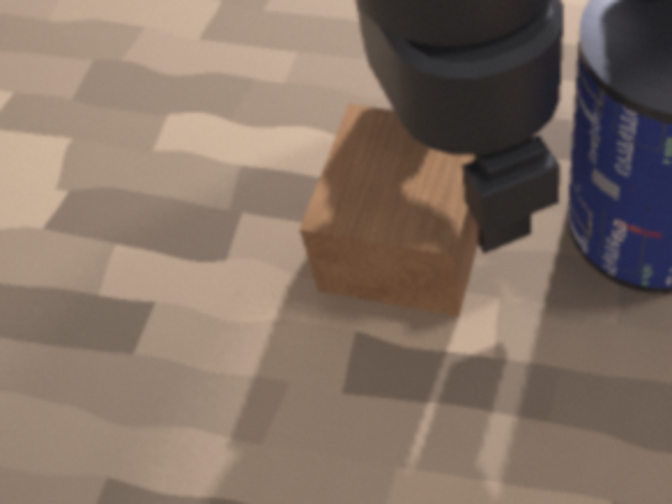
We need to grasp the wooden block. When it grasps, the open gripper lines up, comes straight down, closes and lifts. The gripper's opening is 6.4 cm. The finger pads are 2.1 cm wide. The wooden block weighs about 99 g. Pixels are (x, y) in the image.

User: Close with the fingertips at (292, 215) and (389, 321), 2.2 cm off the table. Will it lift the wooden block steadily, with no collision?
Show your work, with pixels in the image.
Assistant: Way in: clear.
The fingers overlap it by 2.3 cm from their tips.
They meet a corner or a slope.
That's too steep for friction to hold.
Answer: No.
